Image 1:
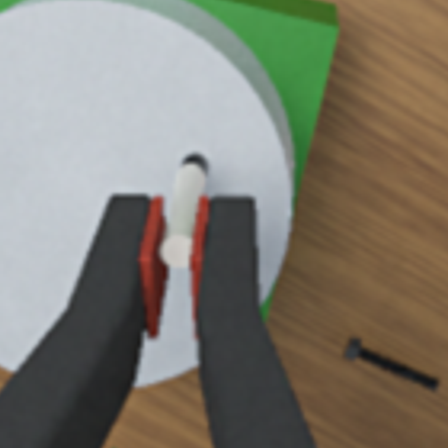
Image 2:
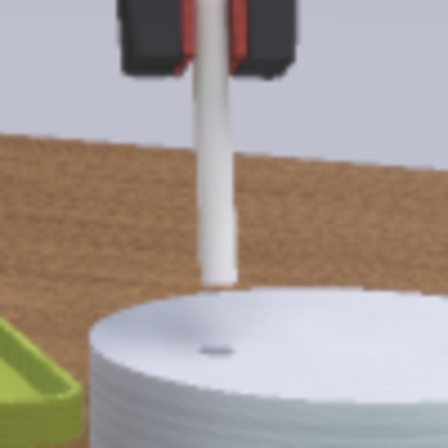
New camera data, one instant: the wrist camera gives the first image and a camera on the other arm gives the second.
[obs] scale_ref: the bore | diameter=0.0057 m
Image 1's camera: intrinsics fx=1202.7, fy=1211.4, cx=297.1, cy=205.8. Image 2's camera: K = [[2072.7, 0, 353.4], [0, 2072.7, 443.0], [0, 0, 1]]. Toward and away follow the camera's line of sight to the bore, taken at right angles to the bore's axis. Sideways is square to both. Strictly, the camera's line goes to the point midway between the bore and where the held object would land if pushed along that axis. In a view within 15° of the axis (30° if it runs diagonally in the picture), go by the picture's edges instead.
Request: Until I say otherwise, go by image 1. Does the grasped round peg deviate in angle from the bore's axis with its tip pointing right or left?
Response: left
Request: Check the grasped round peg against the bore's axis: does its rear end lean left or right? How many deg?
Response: right, 3.2°
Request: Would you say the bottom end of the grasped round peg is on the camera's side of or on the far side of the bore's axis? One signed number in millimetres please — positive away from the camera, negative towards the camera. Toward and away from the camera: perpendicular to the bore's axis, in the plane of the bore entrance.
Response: -0.8
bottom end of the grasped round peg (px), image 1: [190, 178]
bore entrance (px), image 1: [195, 167]
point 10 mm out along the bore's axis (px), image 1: [190, 180]
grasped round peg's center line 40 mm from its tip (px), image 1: [179, 245]
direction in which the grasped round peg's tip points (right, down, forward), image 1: [-0.04, -0.29, 0.96]
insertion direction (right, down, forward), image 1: [0.02, -0.29, 0.96]
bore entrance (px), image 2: [218, 351]
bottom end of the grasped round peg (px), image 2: [219, 281]
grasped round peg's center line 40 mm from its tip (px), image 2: [208, 15]
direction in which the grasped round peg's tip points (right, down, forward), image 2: [0.02, 0.96, 0.28]
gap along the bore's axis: 11.1 mm
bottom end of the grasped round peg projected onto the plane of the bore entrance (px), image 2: [217, 352]
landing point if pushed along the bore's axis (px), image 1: [196, 163]
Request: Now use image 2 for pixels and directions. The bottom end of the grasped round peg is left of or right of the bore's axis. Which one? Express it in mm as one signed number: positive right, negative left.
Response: -0.1
